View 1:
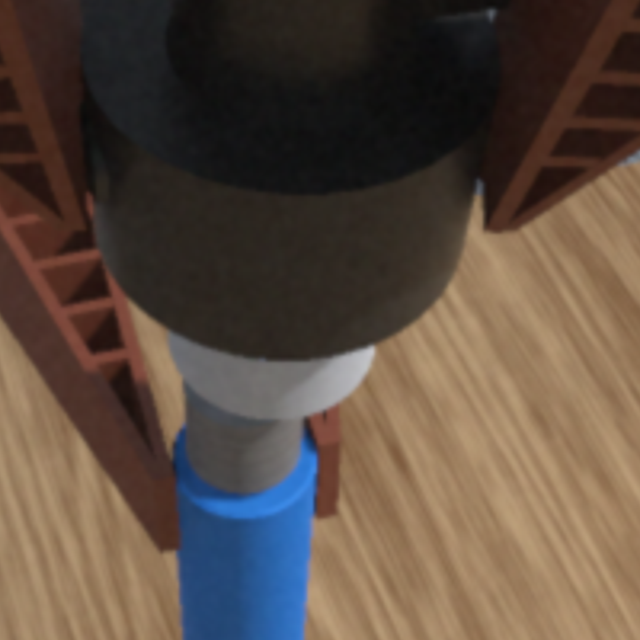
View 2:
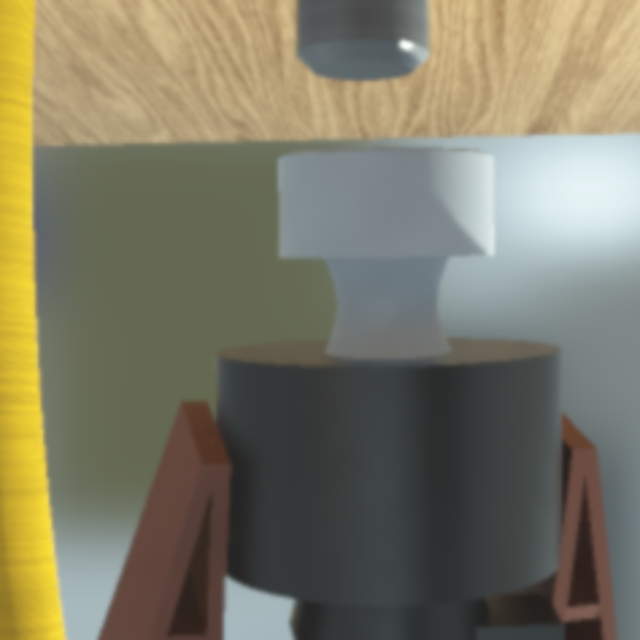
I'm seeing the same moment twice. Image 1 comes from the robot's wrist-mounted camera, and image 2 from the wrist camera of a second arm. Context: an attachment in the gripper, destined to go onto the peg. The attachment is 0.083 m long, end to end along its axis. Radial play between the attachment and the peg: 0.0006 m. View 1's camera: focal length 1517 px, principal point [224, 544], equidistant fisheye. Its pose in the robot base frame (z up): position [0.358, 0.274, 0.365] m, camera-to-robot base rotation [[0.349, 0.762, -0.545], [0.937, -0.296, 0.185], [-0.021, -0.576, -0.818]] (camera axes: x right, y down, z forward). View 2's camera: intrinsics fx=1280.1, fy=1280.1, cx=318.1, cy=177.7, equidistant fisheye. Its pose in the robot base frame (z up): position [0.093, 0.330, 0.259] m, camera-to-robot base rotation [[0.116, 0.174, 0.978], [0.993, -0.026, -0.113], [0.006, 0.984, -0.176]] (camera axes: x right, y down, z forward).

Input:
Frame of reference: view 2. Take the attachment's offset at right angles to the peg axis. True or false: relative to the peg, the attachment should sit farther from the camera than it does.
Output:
False
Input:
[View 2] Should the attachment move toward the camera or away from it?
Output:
toward
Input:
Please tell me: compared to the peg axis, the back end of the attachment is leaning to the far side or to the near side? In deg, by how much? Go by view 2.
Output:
far side, 4°
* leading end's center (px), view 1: [271, 334]
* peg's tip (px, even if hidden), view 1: [243, 368]
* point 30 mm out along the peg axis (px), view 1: [244, 202]
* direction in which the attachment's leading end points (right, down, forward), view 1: [-0.02, 0.48, 0.88]
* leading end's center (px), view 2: [385, 155]
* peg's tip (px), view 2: [362, 71]
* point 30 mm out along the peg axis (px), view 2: [364, 329]
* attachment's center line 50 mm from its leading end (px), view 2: [390, 571]
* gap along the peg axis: 9.5 mm
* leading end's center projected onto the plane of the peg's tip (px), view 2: [384, 76]
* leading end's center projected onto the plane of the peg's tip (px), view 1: [270, 382]
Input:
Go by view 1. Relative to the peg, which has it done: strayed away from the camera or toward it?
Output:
toward
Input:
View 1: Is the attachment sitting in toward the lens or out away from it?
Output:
in
